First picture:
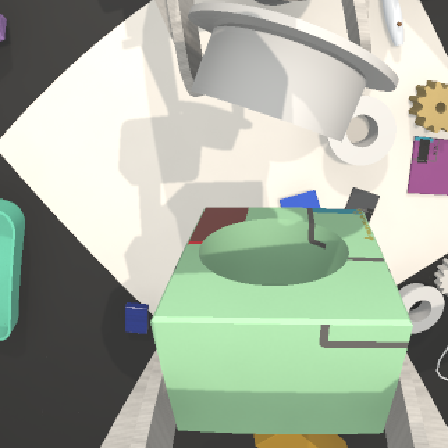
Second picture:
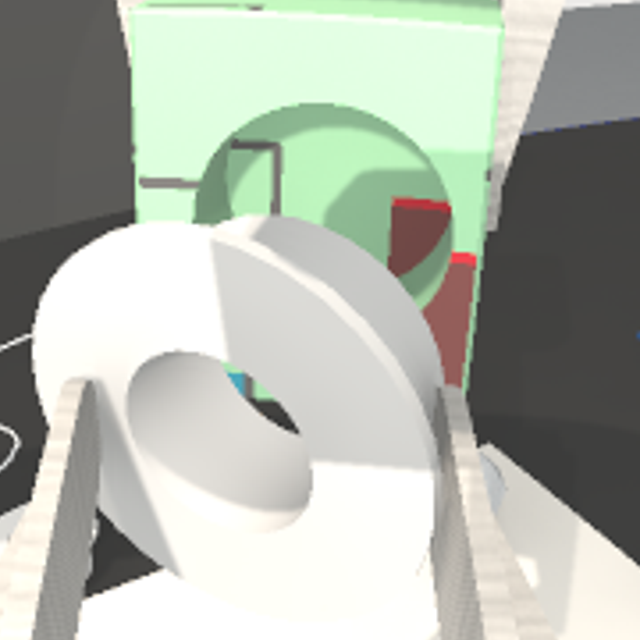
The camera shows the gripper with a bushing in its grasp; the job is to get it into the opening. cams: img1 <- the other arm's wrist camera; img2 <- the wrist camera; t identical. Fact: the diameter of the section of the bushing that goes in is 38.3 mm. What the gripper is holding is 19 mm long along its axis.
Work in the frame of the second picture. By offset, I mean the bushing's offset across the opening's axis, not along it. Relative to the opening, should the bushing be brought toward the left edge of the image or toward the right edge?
It should be brought toward the left edge.
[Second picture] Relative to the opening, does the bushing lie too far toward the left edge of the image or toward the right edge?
It lies too far toward the right edge.
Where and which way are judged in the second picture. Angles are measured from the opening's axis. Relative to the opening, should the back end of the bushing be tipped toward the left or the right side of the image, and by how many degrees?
Toward the right side, 16 degrees
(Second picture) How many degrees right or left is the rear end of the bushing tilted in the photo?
16° left.
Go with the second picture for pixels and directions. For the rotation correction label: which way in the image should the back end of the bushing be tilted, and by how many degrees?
Right, 16°
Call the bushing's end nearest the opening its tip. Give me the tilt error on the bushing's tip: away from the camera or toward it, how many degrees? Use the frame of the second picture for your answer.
Toward the camera, 13°
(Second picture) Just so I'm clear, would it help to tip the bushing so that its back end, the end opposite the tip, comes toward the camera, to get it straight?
Yes
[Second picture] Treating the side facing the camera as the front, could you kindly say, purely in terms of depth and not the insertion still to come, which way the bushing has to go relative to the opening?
Toward the front
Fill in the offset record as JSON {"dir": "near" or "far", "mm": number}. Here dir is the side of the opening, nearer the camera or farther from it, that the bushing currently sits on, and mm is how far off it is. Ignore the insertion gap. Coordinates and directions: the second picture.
{"dir": "far", "mm": 3.2}
